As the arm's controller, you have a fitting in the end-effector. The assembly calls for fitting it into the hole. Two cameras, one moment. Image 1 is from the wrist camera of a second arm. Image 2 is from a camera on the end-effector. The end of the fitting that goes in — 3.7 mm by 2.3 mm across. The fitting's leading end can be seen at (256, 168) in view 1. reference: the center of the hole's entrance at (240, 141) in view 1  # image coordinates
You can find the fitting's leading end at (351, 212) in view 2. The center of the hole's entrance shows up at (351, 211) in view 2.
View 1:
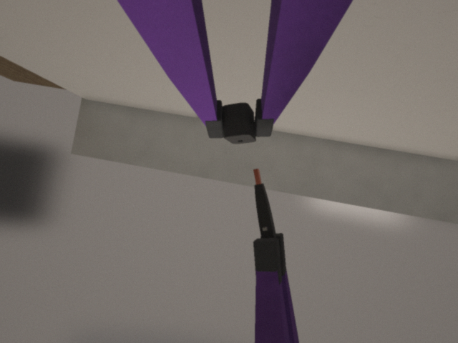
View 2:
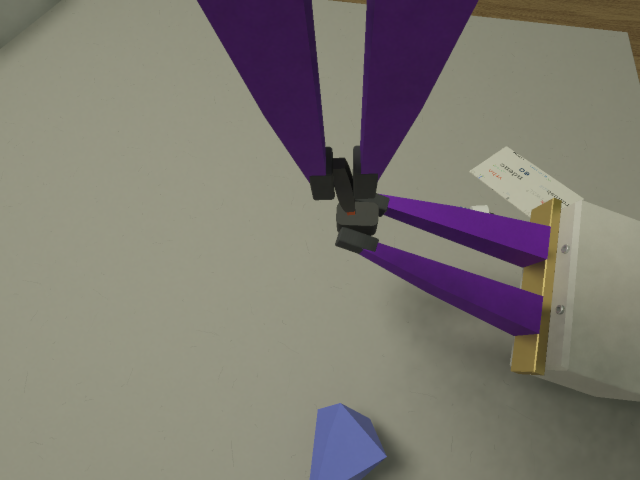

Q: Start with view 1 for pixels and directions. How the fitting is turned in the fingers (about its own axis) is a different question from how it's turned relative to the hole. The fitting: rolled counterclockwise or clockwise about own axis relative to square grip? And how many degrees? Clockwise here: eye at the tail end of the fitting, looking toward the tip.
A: Can't tell exactly from this view: somewhere between 31° clockwise and 4° counterclockwise. I'd look again from closer, or from another side.
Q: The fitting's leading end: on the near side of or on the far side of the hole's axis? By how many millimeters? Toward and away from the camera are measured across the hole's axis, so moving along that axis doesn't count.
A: 1.4 mm to the near side
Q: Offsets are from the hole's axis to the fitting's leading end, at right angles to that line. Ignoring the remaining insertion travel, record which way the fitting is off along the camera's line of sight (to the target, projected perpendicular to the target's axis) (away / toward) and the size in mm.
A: Toward, 1.4 mm
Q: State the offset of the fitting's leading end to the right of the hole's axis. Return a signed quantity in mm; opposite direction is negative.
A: 7.1
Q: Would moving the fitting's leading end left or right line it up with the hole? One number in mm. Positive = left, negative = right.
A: 7.1
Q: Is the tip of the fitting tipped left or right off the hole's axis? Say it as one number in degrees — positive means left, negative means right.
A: 6
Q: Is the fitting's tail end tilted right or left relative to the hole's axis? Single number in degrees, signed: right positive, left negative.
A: 6
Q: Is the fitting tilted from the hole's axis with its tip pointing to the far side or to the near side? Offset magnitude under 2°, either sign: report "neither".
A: Near side
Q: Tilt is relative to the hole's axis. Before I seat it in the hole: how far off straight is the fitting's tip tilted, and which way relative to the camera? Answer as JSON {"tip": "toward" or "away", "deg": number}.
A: {"tip": "toward", "deg": 3}
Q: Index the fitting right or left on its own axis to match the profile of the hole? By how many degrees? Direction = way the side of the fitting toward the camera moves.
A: Hard to tell from this view: probably between 4° left and 30° right. A closer look or another angle would help.
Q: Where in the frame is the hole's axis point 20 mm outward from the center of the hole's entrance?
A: (243, 178)
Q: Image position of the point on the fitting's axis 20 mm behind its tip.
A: (263, 206)
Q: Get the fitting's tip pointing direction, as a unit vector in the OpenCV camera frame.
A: [-0.18, -0.98, 0.03]
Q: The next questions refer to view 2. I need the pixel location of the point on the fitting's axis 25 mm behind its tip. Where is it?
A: (346, 195)
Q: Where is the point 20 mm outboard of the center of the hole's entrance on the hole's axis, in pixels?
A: (352, 195)
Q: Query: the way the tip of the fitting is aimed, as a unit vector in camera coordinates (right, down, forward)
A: [0.15, 0.22, 0.96]
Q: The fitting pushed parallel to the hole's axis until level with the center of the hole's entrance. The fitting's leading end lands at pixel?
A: (351, 224)
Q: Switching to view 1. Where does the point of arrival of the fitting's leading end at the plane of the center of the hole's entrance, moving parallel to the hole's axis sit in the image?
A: (253, 139)
